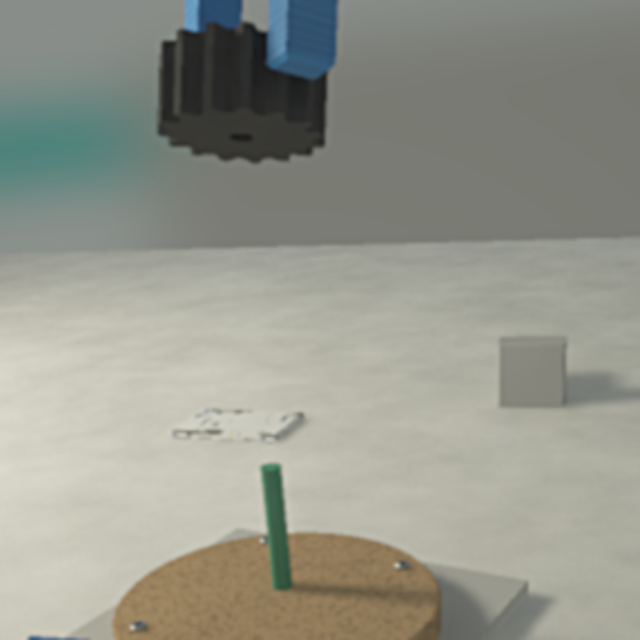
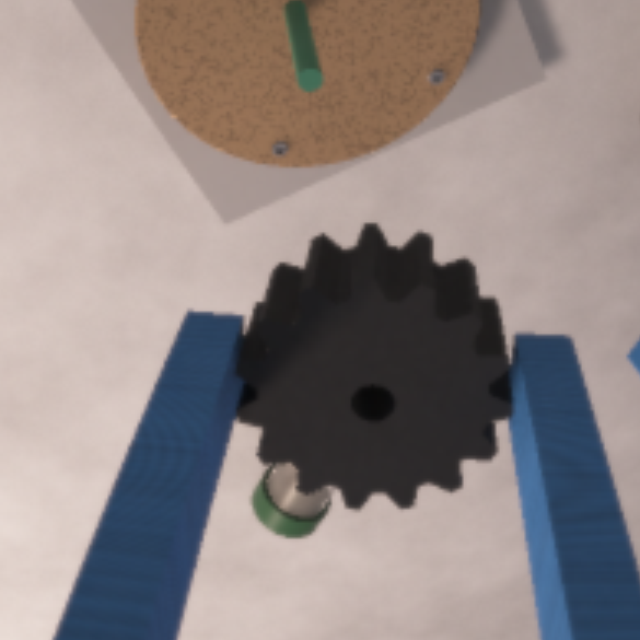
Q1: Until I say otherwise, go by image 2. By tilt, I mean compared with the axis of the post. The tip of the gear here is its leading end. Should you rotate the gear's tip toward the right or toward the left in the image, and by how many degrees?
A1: Toward the left, 9°
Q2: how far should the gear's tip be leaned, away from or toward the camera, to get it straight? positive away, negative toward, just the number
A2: -18°
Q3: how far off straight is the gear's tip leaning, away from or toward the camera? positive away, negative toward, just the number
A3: +18°
